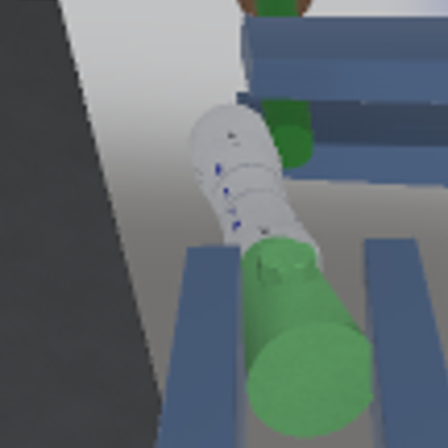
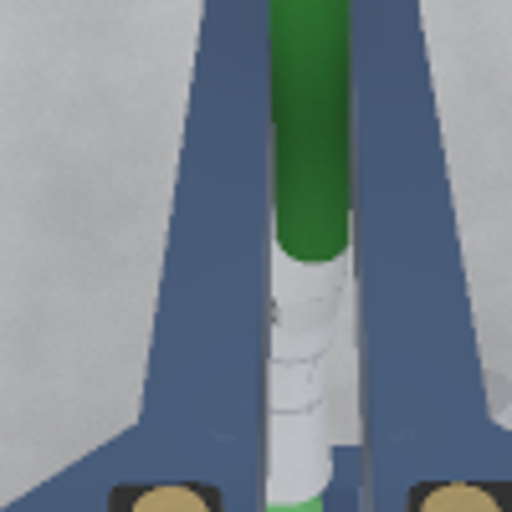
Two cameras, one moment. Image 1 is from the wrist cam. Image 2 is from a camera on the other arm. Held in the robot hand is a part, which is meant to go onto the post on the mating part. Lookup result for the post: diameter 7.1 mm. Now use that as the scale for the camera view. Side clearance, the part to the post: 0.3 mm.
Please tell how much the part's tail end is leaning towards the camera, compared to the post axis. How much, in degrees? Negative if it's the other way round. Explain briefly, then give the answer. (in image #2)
Leading end at (296, 188)
30 mm back along its center line: (282, 417)
If it were straight, that would be at (302, 390)
The difference has a component of 29.0 px towards the camera
At about 7.32 px/mm, that's 29.0 / 7.32 = 4.0 mm
Its tail end leans asin(4.0 / 30) = 8° that way, so its leading end points away from the camera
=> 8
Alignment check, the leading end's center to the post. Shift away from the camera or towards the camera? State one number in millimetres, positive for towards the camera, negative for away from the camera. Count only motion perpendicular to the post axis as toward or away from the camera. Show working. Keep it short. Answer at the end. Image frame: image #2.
Image #2: leading end at (296, 188), post at (313, 236)
Image #1: leading end at (228, 140), post at (289, 147)
Let g be the gap along the axis, d the offset away from image #2's camera, and s the offset to the right in image #2
s ≈ -1.6 mm
In image #2 it looks -4.7 mm out along the axis: 0.71 g - 0.71 d = -4.7
In image #1 it looks -8.4 mm across the axis (right is positive): -0.98 d - 0.18 s = -8.4
Solving: g = 2.2 mm, d = 8.9 mm
=> 8.9
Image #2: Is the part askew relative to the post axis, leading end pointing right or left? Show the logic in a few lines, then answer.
Leading end at (296, 188)
30 mm back along its center line: (282, 417)
If it were straight, that would be at (302, 390)
The difference has a component of 20.2 px left
At about 9.25 px/mm, that's 20.2 / 9.25 = 2.2 mm
Its tail end leans asin(2.2 / 30) = 4° that way, so its leading end points right
=> right
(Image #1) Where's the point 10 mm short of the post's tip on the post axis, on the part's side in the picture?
(292, 181)
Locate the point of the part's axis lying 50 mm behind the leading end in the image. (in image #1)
(294, 326)
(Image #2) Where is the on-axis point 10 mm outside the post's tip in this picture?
(315, 309)
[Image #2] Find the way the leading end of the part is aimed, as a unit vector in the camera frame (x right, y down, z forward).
[0.05, -0.88, -0.47]
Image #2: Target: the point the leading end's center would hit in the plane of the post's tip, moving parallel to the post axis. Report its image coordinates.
(296, 172)
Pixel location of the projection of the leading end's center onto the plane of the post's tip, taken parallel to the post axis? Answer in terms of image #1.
(228, 132)
